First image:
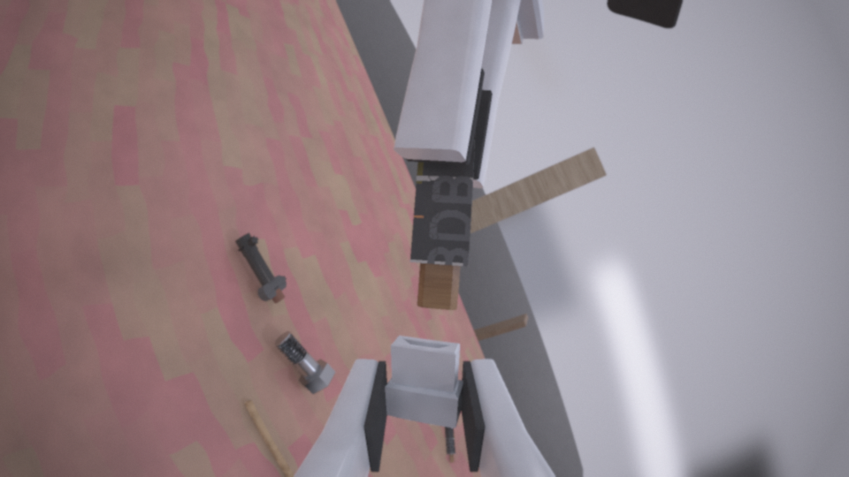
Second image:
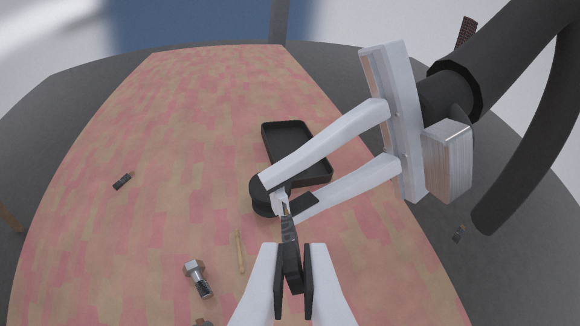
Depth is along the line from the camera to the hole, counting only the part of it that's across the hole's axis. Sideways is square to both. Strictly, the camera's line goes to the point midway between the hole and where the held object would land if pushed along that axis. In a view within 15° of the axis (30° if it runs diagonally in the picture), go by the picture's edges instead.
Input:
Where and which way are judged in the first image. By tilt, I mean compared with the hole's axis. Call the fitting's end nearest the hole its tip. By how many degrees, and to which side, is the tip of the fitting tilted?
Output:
3° to the left

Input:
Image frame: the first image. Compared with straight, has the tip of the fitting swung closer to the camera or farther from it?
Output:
closer

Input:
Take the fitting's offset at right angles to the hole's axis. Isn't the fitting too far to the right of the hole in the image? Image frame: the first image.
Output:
Yes

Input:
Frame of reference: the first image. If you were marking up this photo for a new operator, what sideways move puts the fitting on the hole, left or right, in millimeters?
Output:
Left, 2.5 mm

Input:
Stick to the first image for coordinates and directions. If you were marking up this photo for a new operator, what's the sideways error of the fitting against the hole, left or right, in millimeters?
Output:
Right, 2.5 mm
